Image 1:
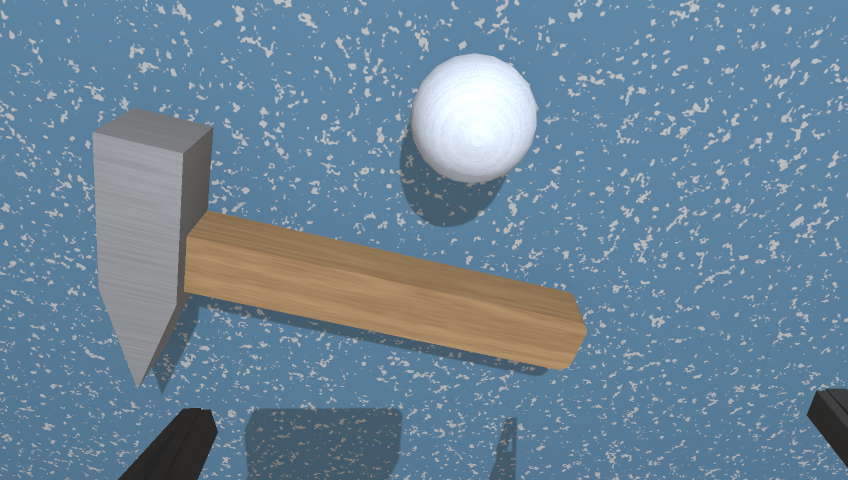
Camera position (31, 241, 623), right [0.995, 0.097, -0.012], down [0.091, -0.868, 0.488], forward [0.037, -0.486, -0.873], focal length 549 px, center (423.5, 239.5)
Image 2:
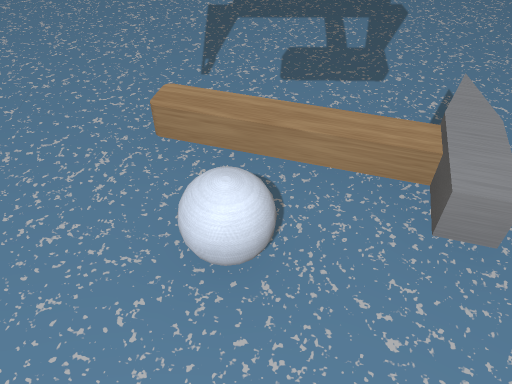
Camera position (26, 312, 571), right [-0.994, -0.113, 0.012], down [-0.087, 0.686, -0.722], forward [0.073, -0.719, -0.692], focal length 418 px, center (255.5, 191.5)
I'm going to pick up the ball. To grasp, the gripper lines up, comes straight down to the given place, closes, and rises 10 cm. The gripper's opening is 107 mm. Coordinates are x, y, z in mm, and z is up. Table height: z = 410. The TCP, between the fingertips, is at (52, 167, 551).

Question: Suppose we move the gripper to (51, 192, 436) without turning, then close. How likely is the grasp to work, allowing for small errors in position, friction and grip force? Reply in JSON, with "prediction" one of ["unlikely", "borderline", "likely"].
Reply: {"prediction": "likely"}

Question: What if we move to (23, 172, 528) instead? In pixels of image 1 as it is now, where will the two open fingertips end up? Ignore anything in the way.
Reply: (110, 311) and (614, 292)
